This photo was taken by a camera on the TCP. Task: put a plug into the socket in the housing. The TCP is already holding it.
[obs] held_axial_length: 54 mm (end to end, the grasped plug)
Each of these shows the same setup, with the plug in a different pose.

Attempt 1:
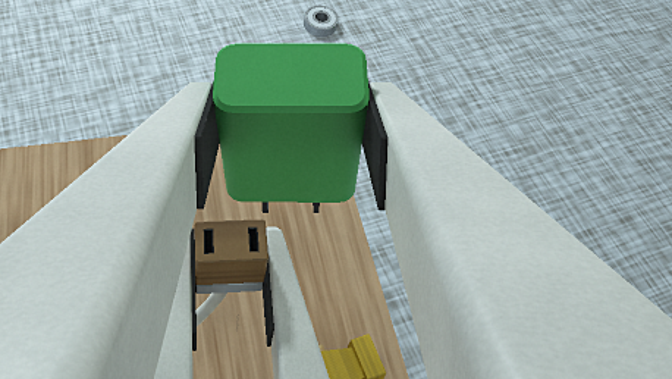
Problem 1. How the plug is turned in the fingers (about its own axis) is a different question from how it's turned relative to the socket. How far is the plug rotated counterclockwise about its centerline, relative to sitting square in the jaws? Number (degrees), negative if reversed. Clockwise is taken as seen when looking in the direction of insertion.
0

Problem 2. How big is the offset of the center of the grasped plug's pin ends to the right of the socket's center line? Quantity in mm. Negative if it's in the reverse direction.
14

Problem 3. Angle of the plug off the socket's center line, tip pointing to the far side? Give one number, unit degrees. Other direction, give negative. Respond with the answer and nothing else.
1
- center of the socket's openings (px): [231, 240]
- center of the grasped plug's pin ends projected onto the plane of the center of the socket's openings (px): [280, 246]
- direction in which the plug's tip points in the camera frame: [0.02, 0.60, 0.80]

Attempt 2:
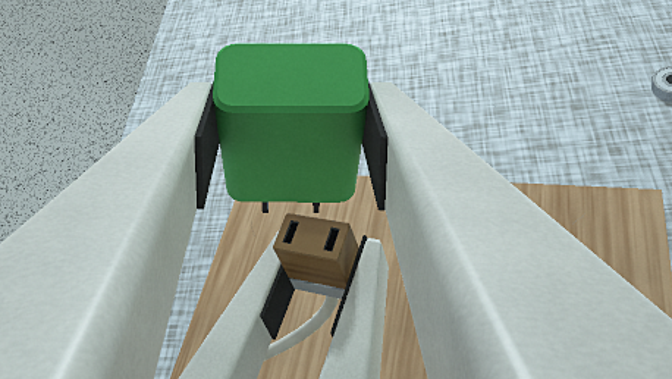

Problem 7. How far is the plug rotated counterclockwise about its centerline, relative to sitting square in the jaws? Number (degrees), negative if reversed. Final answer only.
0

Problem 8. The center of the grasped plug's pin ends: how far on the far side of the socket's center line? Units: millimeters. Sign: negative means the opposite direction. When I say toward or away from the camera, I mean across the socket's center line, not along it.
-7

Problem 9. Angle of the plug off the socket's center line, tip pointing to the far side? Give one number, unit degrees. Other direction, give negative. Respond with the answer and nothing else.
13
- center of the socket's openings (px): [310, 235]
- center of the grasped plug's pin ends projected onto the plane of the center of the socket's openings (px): [316, 257]
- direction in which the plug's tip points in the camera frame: [0.02, 0.60, 0.80]

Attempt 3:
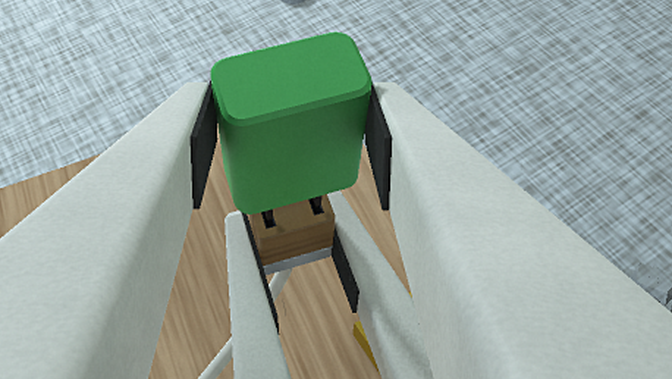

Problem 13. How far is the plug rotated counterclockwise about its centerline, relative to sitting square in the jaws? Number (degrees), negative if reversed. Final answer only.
17

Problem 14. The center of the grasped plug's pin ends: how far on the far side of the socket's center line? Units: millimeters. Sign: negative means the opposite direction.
0

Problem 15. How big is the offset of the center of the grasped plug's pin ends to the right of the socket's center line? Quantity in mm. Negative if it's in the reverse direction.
0

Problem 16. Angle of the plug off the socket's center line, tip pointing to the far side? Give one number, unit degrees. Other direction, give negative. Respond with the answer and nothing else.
0
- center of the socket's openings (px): [290, 207]
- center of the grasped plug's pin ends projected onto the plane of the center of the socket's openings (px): [290, 207]
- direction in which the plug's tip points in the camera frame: [0.02, 0.60, 0.80]

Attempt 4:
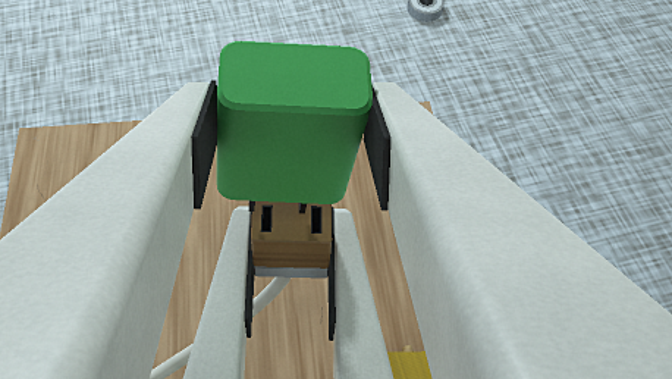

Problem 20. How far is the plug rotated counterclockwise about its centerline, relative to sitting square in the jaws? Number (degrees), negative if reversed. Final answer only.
0

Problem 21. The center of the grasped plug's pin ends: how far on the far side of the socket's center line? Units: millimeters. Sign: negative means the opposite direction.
3

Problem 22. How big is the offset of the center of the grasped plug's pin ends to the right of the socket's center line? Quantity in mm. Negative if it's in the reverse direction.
-4

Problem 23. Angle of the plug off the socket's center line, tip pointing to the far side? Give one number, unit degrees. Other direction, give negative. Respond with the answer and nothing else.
0
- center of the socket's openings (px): [291, 218]
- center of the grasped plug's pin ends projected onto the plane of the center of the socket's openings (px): [276, 208]
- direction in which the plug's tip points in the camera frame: [-0.06, 0.60, 0.80]

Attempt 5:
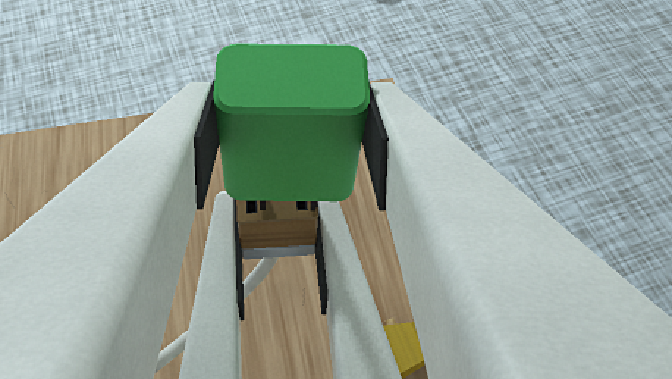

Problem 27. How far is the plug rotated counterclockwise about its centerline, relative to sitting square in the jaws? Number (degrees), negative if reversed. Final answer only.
0

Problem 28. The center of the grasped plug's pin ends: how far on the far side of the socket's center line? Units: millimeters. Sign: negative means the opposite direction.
-1

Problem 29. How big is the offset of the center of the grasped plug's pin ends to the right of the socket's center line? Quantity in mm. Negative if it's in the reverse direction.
3

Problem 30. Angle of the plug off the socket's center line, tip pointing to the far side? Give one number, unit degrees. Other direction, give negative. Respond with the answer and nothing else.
0
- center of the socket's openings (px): [276, 198]
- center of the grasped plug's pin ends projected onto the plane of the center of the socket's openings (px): [288, 200]
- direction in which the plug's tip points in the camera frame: [0.01, 0.59, 0.81]

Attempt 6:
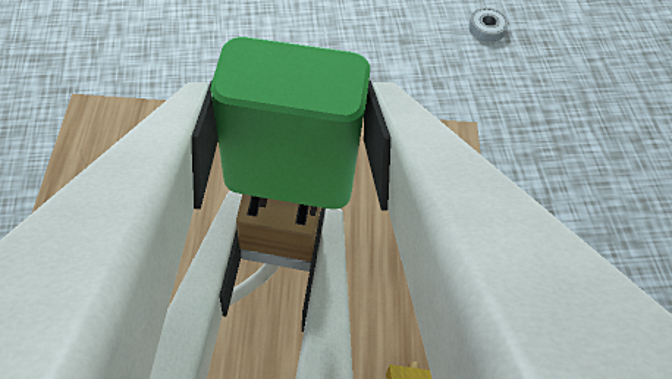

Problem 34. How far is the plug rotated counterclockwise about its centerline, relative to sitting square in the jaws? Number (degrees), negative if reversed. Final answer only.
-10

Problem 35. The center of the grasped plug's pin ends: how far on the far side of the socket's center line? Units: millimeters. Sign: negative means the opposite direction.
-1

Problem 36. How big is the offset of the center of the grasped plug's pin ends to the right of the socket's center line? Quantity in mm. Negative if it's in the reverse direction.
3

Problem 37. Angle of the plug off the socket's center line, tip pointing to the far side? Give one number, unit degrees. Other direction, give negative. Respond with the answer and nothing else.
1
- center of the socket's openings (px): [278, 207]
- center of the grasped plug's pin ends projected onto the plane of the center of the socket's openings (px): [289, 209]
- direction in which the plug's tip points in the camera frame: [0.02, 0.59, 0.80]
